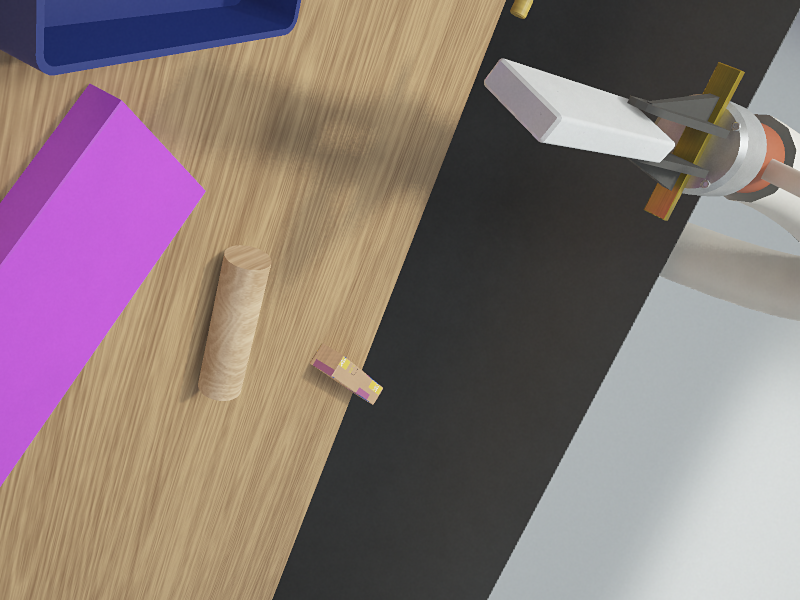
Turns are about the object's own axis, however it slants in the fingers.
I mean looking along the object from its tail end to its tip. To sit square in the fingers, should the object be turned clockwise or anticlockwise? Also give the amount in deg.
clockwise, 17°
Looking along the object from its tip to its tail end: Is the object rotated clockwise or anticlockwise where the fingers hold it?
clockwise
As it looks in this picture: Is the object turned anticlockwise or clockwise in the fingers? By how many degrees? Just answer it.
clockwise, 17°
